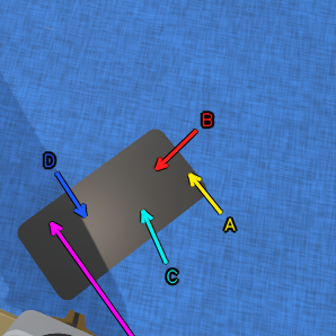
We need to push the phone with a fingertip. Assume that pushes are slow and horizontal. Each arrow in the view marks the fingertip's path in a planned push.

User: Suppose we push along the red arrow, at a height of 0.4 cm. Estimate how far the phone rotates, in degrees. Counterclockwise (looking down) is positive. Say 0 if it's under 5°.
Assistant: 0
